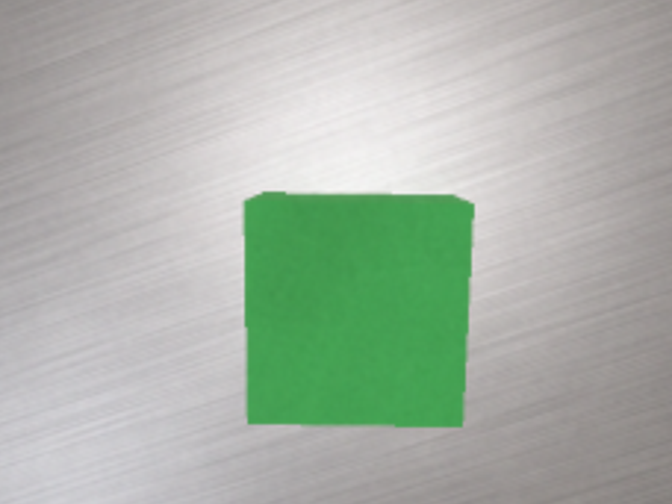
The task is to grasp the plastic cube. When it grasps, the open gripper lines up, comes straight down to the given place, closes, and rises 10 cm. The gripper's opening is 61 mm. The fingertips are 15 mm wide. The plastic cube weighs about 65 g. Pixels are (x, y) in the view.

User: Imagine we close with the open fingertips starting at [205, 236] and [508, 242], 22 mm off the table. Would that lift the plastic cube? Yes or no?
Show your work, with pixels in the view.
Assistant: Way in: clear.
The fingers overlap it by 19 mm from their tips.
Width at the pads: 41 mm
Once gripped, the pads press on it head-on.
Weight: about 65 g
Center of mass: [356, 302], 13 mm horizontally from the middle of where it's gripped
The pads can hold that.
Answer: Yes
